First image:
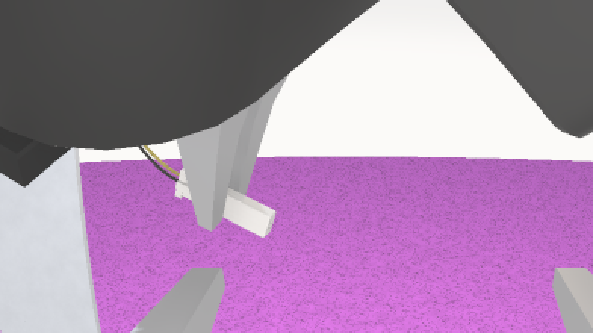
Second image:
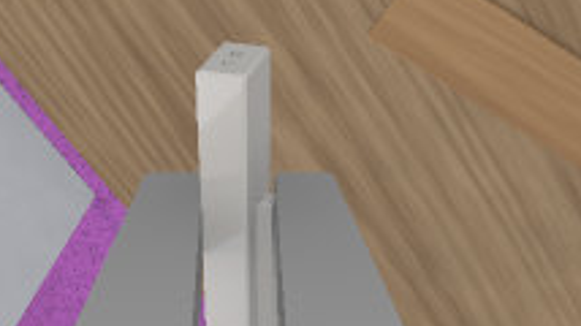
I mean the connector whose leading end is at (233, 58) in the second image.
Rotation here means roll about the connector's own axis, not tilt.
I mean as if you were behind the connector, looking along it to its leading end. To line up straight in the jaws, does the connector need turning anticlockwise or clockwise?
Clockwise
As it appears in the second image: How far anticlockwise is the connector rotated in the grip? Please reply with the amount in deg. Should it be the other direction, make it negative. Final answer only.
-19
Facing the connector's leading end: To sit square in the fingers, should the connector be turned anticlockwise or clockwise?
Anticlockwise
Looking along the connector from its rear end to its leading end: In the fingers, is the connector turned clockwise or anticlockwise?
Anticlockwise
